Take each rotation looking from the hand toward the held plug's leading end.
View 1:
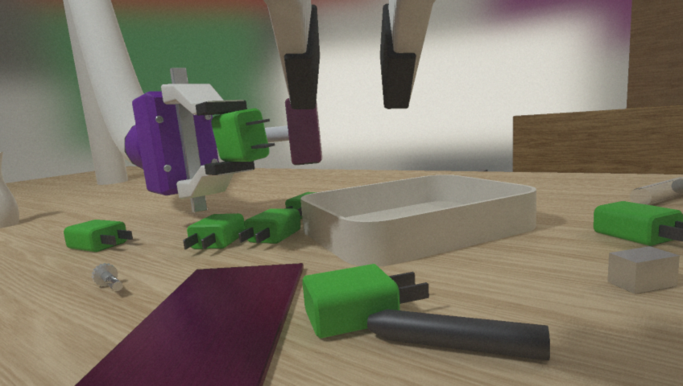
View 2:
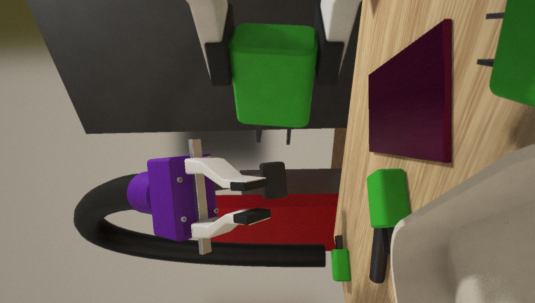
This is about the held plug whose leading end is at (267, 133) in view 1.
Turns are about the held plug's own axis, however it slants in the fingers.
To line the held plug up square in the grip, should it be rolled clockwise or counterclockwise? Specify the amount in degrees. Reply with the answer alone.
6° counterclockwise

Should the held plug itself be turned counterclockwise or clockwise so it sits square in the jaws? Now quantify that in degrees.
6° counterclockwise
